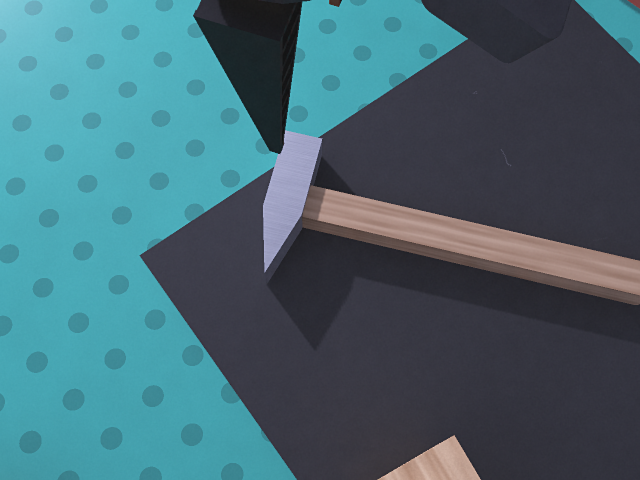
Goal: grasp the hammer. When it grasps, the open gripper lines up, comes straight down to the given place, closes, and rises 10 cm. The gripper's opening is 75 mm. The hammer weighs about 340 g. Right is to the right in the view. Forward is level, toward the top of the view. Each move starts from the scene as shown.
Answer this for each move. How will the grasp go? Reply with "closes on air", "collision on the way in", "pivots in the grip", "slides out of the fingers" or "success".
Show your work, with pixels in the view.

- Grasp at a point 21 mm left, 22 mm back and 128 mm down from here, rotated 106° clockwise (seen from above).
Open fingertips: [223, 188] and [324, 255]
Their height above the table: 7 mm
Way in: clear.
The fingers overlap it by 16 mm from their tips.
Width at the pads: 22 mm
Once gripped, the pads press on it about 10° from head-on.
Weight: about 340 g
Center of mass: [313, 202], 24 mm horizontally from the middle of where it's gripped
The pads can hold that.
Answer: success

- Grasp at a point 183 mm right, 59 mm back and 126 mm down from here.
Open fingertips: [609, 340] and [633, 223]
Their height above the table: 9 mm
Way in: clear.
The fingers overlap it by 8 mm from their tips.
Width at the pads: 20 mm
Once gripped, the pads press on it about 5° from head-on.
Weight: about 340 g
Center of mass: [313, 202], 186 mm horizontally from the middle of where it's gripped
That's more twist than the pads can resist.
Answer: pivots in the grip

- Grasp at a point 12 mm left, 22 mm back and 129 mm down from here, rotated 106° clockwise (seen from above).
Open fingertips: [237, 189] and [339, 256]
Their height above the table: 5 mm
Way in: clear.
The fingers overlap it by 18 mm from their tips.
Width at the pads: 24 mm
Once gripped, the pads press on it about 15° from head-on.
Weight: about 340 g
Center of mass: [313, 202], 20 mm horizontally from the middle of where it's gripped
The pads can hold that.
Answer: success
